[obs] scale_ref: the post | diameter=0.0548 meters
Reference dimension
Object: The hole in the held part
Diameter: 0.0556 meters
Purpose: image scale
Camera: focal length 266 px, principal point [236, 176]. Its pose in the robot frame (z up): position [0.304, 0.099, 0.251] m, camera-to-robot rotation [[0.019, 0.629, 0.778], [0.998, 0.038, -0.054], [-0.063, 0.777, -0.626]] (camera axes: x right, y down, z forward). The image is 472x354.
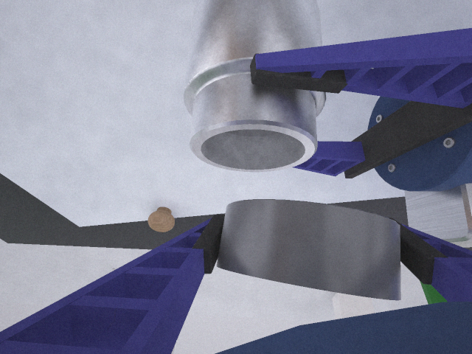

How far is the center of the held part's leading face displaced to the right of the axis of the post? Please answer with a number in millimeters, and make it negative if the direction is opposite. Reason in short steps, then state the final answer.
Leading end at [305, 219], post at [252, 153]
Gap along the axis ≈ 29.2 mm
Pushed straight on, it lands at [303, 147]
Its miss has a component of 50.7 px to the right
Scale that way ≈ 2.39 px/mm
Offset = 50.7 / 2.39 = 21.2 mm
Final answer: 21.2
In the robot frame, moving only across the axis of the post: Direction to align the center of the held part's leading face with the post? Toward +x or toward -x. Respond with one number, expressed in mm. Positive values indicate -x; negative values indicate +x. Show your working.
Move to the right ≈ -21.2 mm, along [-0.10, 0.99, 0.03]
Move away from the viewer ≈ 5.1 mm, along [0.92, 0.11, -0.37]
x: -21.2 × -0.1 + 5.1 × 0.92 = 6.8 mm
Final answer: -6.8
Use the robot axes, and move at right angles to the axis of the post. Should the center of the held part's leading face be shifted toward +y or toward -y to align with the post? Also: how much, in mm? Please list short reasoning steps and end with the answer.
Move to the right ≈ -21.2 mm, along [-0.10, 0.99, 0.03]
Move away from the viewer ≈ 5.1 mm, along [0.92, 0.11, -0.37]
y: -21.2 × 0.99 + 5.1 × 0.11 = -20.4 mm
Final answer: -y, 20.4 mm
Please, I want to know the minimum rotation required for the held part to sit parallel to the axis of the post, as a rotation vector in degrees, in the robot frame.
[-6, -1, 3]
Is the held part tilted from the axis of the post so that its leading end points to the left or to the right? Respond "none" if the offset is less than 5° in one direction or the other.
right
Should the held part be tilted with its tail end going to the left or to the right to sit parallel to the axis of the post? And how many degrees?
right, 7°
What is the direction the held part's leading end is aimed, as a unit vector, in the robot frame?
[-0.38, 0.11, -0.92]
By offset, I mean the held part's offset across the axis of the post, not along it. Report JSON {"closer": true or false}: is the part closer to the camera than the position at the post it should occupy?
{"closer": true}
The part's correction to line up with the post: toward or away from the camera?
Away
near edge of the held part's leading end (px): [317, 202]
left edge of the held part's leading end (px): [228, 208]
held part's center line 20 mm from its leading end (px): [301, 275]
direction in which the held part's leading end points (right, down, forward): [0.16, -0.95, 0.28]
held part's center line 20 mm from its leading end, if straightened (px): [308, 275]
